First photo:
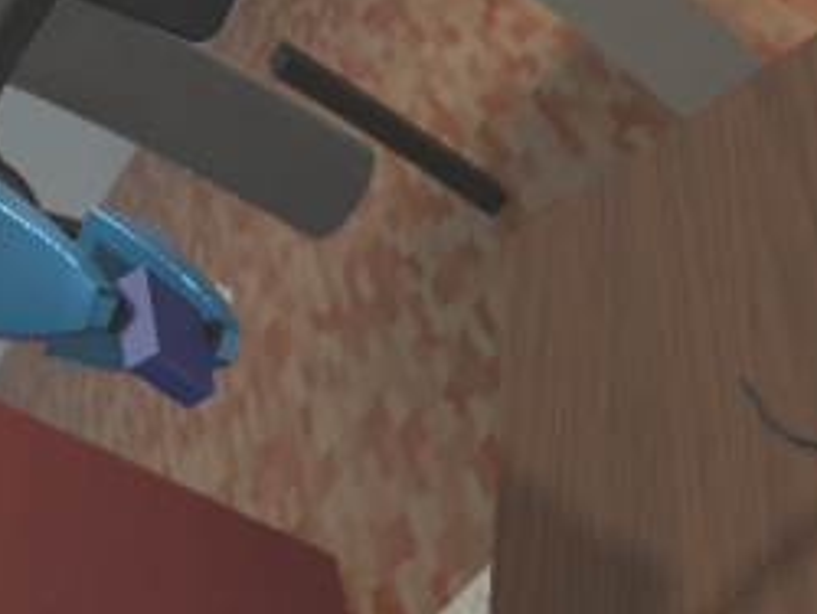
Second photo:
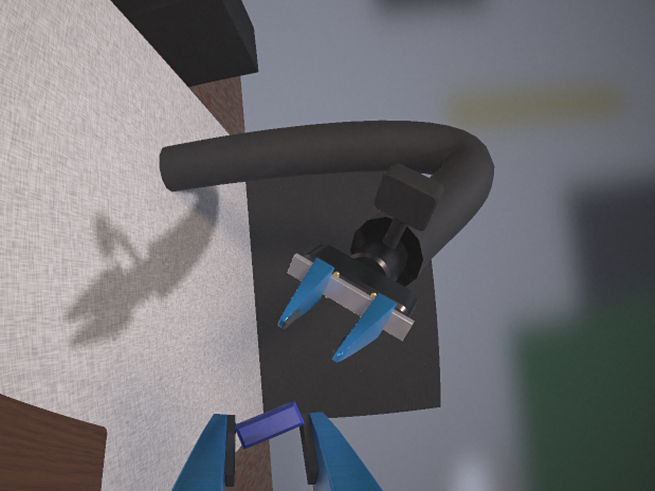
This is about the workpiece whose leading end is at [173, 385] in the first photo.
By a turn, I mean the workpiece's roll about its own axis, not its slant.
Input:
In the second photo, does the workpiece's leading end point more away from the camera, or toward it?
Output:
away

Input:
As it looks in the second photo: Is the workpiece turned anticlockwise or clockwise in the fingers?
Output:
anticlockwise

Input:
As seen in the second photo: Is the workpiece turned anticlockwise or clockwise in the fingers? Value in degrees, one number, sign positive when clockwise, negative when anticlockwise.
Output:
-22

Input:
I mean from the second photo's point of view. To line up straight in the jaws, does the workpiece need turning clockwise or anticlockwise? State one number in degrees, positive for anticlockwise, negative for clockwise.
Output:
-22

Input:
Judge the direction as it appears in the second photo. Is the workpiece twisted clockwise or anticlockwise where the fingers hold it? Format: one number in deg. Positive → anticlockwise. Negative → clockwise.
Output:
22
